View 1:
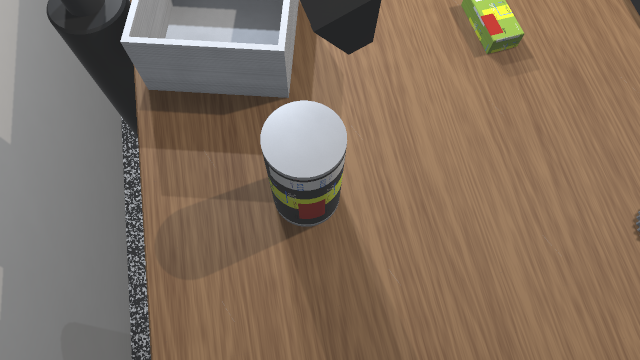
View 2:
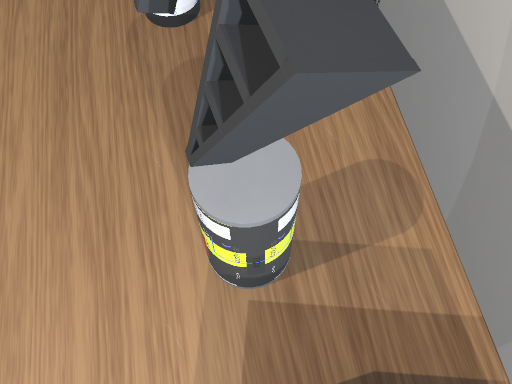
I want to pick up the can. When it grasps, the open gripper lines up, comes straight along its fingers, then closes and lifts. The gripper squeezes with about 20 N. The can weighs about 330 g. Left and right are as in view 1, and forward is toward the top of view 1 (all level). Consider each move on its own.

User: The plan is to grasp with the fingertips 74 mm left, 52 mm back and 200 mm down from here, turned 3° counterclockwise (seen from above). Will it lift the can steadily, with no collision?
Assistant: No.

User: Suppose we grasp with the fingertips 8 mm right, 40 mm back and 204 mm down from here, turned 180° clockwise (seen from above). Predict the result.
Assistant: A finger hits the can on the way in.

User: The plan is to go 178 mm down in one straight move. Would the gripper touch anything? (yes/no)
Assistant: yes

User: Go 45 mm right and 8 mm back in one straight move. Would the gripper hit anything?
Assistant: No.

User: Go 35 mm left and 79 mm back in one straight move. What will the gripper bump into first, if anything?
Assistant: Nothing

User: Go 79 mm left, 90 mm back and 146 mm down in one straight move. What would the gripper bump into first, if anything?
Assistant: Nothing
